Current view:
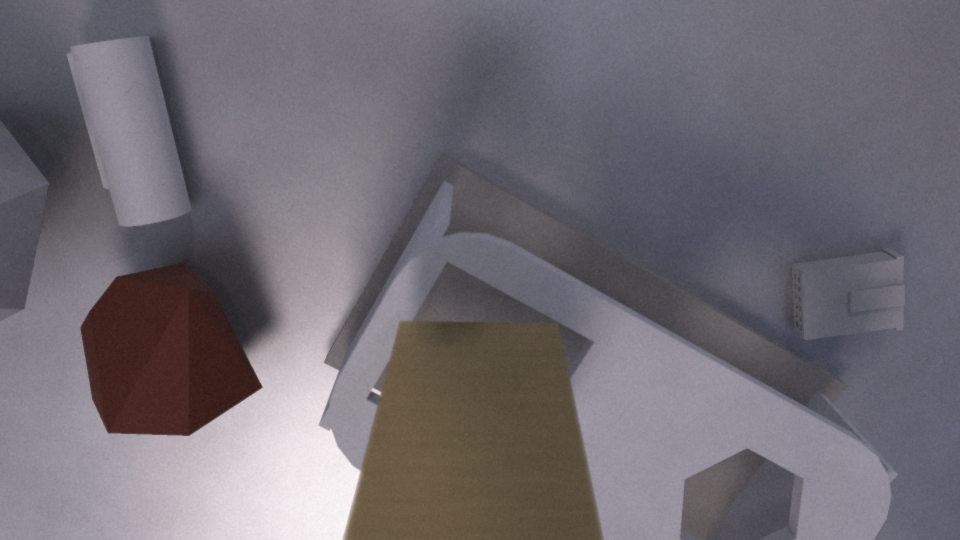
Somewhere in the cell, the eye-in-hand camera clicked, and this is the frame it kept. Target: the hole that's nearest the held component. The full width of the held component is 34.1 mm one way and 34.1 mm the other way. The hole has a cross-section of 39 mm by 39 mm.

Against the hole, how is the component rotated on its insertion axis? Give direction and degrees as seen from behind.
Anticlockwise 29°

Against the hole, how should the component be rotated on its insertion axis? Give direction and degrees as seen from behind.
Clockwise 29°

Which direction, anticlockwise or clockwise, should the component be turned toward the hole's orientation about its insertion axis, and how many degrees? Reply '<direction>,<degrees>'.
clockwise,29

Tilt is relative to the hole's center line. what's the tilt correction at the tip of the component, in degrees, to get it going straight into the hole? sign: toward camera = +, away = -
-2°
